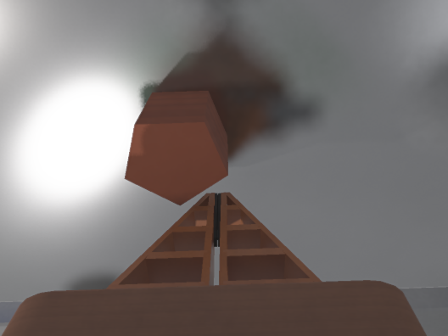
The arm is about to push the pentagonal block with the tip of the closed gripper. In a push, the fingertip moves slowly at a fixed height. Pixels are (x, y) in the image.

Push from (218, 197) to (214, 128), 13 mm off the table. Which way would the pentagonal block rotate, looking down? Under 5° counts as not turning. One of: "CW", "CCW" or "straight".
CCW
